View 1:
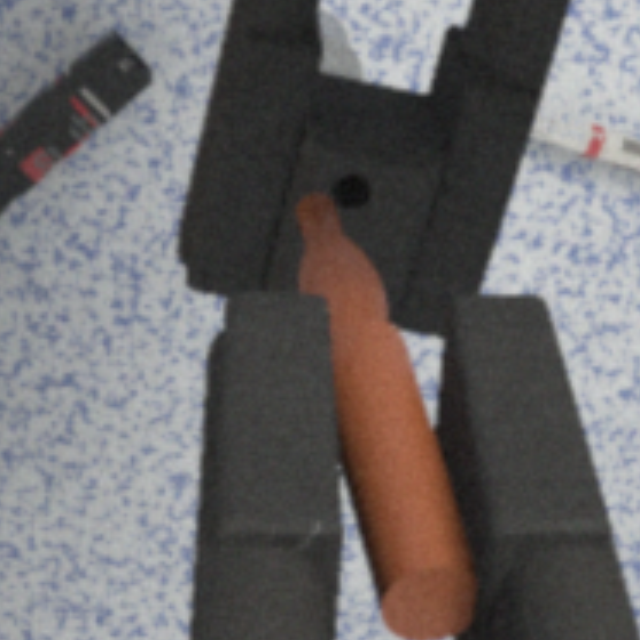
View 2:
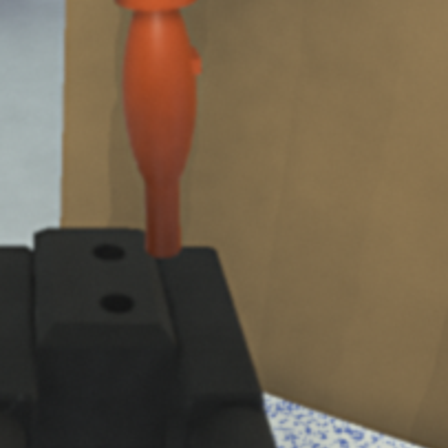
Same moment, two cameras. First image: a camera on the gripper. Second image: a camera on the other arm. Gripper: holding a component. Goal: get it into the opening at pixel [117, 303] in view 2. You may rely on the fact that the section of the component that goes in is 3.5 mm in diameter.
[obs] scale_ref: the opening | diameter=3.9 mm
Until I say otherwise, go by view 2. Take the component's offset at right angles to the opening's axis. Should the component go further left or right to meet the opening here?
left
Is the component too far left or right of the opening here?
right
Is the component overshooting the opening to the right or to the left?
right
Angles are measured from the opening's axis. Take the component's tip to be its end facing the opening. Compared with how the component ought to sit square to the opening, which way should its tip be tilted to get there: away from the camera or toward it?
Toward it
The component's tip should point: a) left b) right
a
